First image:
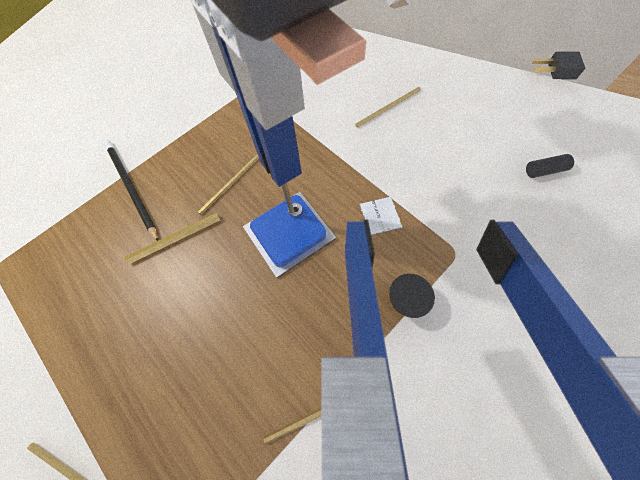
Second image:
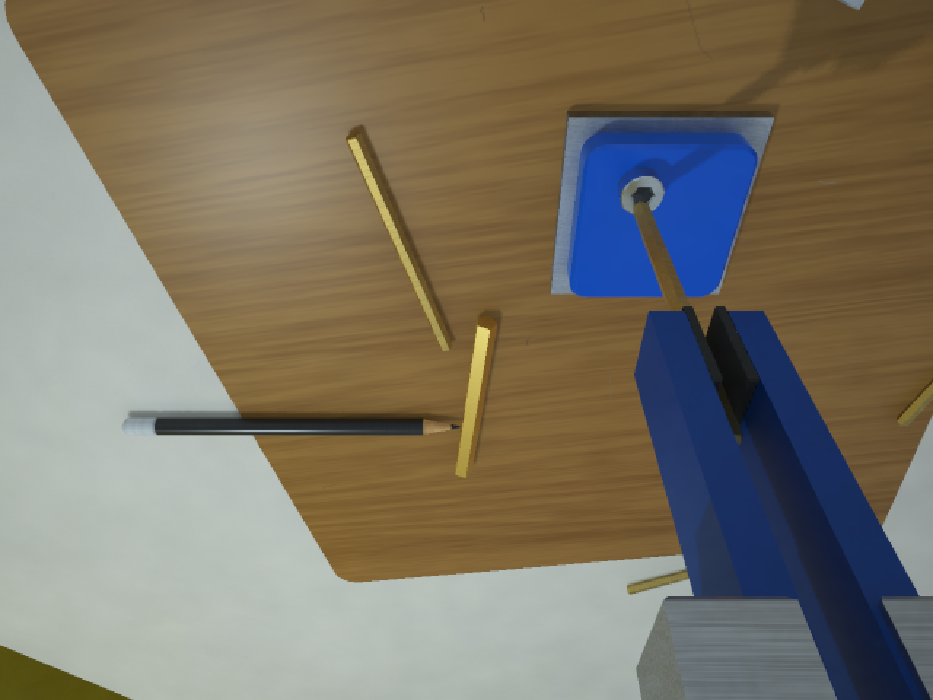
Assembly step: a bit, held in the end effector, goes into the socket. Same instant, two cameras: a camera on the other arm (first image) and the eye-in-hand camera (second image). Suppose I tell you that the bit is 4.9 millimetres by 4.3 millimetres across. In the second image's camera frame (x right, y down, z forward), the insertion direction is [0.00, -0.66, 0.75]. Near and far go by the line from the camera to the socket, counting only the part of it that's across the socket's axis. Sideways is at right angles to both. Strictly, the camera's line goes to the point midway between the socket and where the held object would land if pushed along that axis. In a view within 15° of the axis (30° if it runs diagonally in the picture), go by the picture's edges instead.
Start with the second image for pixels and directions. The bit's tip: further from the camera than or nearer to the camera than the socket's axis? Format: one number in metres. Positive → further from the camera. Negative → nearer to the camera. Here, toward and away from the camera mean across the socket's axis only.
0.003

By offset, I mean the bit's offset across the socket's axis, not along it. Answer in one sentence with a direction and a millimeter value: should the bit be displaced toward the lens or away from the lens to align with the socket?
It should be displaced 3 mm toward the lens.

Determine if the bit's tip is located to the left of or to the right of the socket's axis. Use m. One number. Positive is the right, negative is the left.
-0.002

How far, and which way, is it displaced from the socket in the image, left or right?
2 mm left

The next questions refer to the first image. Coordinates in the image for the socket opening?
x=295, y=208

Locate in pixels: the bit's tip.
x=291, y=211

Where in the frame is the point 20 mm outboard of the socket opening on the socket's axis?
x=292, y=196

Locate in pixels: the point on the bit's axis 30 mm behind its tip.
x=286, y=192

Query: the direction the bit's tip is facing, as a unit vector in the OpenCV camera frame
[0.05, 0.38, 0.92]

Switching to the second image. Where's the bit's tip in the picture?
x=640, y=208

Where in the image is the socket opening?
x=642, y=196

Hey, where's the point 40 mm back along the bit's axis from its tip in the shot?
x=673, y=294

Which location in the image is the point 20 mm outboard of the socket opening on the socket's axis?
x=658, y=235

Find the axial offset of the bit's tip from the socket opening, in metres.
0.000 m

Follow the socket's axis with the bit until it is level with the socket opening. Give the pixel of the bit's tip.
x=640, y=208

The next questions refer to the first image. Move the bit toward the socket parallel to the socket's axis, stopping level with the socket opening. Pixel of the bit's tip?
x=291, y=211
